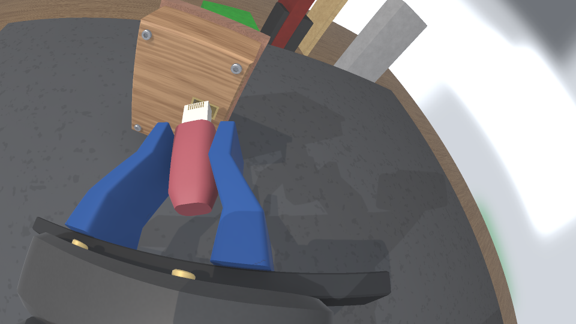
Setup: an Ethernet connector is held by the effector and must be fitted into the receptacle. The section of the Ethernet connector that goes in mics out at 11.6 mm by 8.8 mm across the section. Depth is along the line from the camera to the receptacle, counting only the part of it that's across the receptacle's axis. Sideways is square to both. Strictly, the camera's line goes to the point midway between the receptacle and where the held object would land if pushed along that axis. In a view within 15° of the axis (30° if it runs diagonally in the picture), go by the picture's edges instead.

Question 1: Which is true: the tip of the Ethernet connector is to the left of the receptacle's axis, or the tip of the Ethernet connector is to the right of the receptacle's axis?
left
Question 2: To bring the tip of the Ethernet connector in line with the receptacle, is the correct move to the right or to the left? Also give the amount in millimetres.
right, 2.6 mm
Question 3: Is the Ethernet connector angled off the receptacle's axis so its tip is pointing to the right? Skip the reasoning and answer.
no
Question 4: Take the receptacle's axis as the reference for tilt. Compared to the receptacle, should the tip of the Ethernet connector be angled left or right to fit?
Right.
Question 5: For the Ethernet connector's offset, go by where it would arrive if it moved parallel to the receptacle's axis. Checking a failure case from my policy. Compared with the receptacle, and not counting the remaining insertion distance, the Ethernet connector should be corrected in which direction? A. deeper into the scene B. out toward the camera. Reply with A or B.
A
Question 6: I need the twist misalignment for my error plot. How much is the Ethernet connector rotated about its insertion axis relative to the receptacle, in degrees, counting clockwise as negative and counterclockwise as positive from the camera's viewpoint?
29.0°
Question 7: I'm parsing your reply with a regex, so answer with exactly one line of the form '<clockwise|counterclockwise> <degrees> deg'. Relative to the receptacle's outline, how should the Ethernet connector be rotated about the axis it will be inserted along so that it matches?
clockwise 29.0 deg
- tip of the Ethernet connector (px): (198, 107)
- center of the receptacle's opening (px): (203, 108)
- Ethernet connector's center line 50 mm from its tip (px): (193, 208)
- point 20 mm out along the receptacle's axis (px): (190, 136)
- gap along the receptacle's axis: 7.2 mm
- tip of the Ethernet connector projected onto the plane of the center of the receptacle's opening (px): (203, 98)
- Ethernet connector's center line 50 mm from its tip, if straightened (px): (156, 201)
